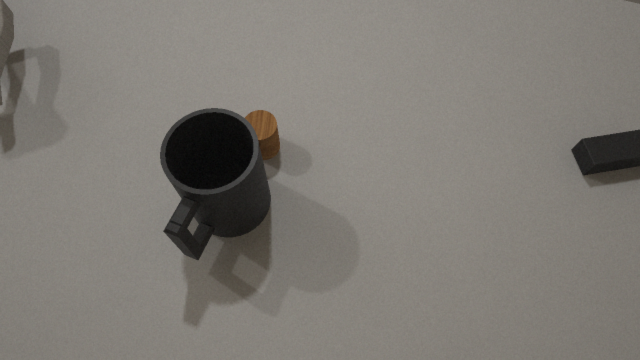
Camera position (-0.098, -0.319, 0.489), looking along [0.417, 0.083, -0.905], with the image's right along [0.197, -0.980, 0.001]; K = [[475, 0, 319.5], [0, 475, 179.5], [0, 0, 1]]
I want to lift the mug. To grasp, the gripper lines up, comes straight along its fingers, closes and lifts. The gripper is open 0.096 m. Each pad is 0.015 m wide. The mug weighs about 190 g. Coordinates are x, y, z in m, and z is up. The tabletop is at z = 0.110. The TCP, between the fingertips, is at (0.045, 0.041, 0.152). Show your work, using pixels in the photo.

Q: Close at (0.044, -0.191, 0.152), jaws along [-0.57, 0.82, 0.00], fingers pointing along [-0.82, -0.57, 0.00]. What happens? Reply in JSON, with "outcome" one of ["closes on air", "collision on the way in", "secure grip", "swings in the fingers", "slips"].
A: Open fingertips: (136, 195) and (253, 151)
Their height above the table: 0.042 m
Way in: a finger hits the cylinder at (246, 116).
Answer: {"outcome": "collision on the way in"}
